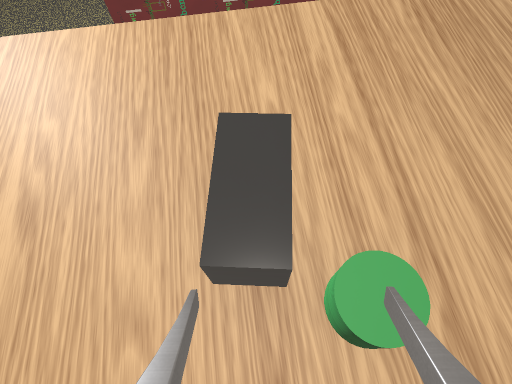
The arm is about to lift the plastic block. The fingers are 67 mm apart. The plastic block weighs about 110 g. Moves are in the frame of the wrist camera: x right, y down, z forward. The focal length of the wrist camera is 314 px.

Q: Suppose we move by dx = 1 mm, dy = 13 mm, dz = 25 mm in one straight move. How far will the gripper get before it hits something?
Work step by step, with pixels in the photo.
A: Path of the gripper's tip: (291, 295) to (286, 306)
Height above the table: 50 mm to 22 mm
After 22 mm, a finger hits the cylinder at (366, 309).
Answer: About 22 mm

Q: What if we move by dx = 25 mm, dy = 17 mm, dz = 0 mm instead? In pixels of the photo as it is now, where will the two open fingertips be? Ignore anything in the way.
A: (266, 344) and (453, 342)

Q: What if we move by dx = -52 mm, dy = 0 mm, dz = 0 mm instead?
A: (53, 297) and (238, 294)

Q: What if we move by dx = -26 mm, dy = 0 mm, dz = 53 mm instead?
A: (167, 263) and (294, 261)

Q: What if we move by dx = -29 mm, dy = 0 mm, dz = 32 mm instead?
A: (148, 273) and (293, 271)

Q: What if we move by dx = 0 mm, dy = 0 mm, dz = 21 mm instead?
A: (207, 280) and (364, 278)

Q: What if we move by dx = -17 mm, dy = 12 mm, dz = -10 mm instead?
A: (142, 343) and (346, 341)
